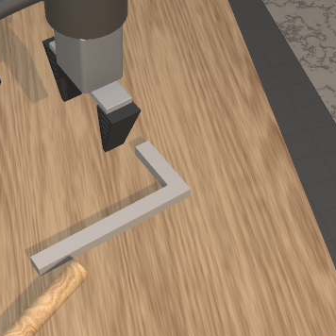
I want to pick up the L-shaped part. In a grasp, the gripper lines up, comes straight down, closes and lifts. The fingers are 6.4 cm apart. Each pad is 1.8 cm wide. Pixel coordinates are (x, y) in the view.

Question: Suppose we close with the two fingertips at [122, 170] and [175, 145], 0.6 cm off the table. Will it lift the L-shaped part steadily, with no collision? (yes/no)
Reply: yes
